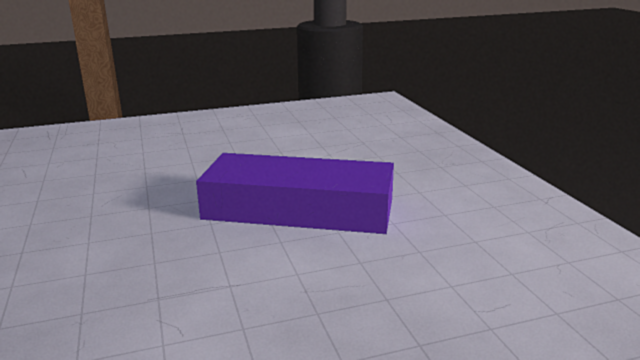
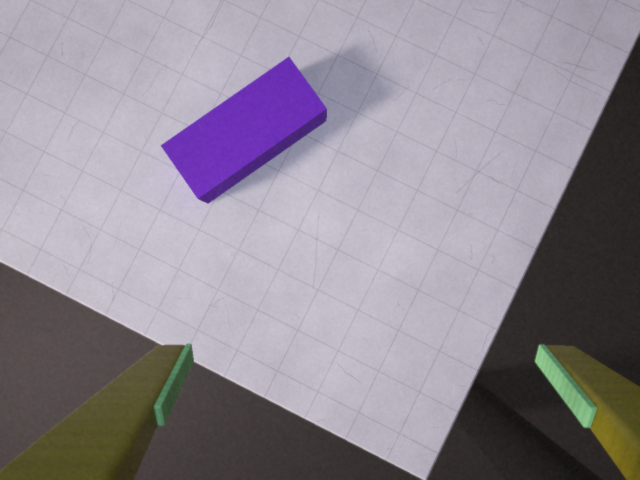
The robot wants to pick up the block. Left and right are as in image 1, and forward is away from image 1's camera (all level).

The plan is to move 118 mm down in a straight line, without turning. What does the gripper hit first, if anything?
Nothing
